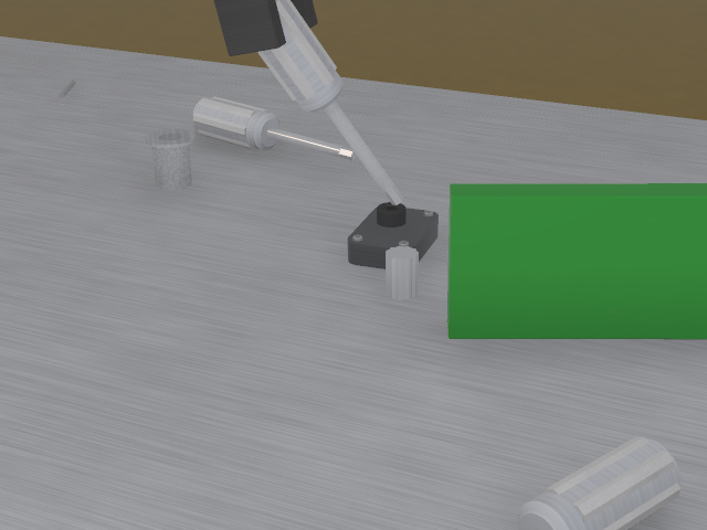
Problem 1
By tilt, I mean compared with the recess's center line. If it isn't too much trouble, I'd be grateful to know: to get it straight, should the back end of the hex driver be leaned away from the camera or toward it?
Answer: Away
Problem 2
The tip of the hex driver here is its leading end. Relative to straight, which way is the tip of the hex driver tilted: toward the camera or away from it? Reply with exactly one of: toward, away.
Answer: away
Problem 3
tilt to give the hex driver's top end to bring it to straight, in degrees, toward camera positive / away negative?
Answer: -13°
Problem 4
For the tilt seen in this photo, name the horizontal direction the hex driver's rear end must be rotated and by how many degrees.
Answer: Right, 31°
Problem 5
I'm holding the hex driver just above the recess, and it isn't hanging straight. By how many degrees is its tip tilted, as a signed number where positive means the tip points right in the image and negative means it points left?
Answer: 31°
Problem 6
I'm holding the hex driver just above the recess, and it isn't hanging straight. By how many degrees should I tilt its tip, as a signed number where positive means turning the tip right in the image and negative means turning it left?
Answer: -31°
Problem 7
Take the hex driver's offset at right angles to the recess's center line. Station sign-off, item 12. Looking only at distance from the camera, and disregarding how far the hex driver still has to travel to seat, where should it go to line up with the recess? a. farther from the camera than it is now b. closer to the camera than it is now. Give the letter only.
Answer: a
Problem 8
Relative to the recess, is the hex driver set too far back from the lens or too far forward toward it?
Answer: Too far forward toward the lens, 5.7 mm.
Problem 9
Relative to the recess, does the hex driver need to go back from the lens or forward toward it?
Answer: Back from the lens, 5.7 mm.
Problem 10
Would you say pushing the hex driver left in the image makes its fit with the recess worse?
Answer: No
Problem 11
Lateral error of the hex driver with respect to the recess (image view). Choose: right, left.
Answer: Right
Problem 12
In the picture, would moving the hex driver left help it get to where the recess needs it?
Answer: Yes
